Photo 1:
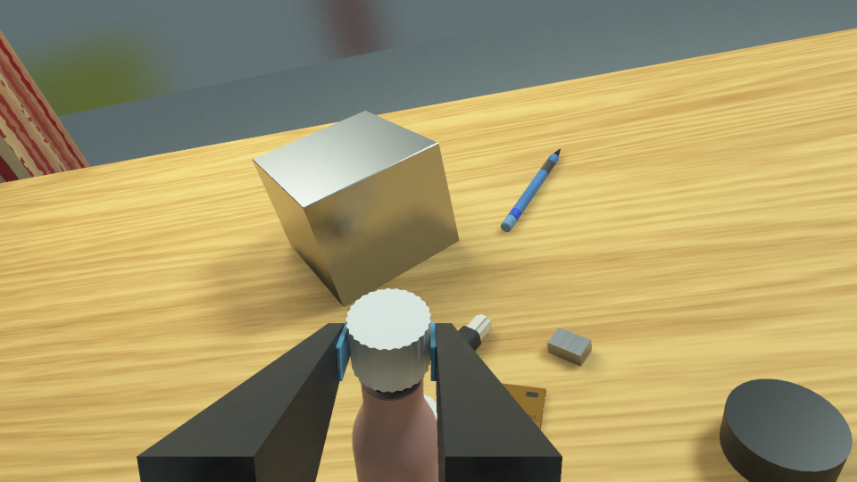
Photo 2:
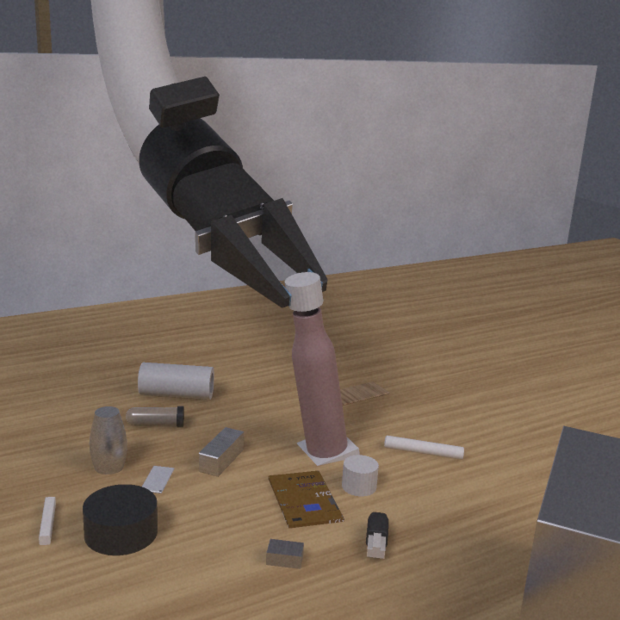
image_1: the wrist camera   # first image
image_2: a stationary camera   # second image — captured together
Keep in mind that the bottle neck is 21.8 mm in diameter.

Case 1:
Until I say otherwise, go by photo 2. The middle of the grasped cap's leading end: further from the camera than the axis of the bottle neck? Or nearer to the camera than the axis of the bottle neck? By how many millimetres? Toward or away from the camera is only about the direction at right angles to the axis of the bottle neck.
0 mm
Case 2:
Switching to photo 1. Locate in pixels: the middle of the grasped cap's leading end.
[391, 359]
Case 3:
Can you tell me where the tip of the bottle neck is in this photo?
[391, 373]
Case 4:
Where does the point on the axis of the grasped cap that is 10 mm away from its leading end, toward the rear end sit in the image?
[389, 338]
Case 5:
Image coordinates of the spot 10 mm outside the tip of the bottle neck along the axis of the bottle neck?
[390, 353]
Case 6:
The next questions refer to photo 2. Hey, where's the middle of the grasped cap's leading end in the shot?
[305, 303]
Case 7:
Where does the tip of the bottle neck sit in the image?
[306, 311]
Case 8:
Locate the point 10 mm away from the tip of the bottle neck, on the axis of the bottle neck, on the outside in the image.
[305, 299]
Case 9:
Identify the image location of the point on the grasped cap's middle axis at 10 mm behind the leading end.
[304, 291]
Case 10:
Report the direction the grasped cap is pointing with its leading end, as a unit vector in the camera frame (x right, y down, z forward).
[0.14, 0.89, 0.43]
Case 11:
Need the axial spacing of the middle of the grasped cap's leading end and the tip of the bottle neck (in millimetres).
7 mm
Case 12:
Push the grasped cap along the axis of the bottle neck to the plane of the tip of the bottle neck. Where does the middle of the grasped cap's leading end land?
[307, 311]
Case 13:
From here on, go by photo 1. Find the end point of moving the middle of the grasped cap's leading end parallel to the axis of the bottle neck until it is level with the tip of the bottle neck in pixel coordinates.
[392, 371]
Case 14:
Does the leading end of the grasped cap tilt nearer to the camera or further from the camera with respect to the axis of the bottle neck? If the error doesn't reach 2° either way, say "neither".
neither
